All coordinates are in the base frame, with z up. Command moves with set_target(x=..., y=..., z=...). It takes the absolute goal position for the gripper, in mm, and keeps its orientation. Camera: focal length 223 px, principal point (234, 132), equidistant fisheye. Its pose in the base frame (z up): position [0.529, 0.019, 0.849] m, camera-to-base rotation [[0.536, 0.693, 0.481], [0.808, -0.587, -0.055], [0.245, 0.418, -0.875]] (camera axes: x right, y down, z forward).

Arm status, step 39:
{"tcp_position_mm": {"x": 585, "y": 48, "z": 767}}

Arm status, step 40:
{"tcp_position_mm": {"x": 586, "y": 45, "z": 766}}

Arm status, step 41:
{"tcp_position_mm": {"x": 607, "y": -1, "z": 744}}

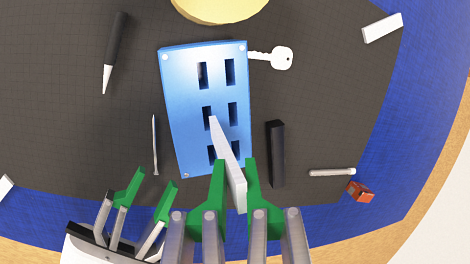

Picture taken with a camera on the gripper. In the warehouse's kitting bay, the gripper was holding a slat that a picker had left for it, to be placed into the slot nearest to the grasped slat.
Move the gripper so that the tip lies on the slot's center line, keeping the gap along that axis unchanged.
set_target(x=601, y=-1, z=744)
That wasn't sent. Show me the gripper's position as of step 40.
{"x": 586, "y": 45, "z": 766}
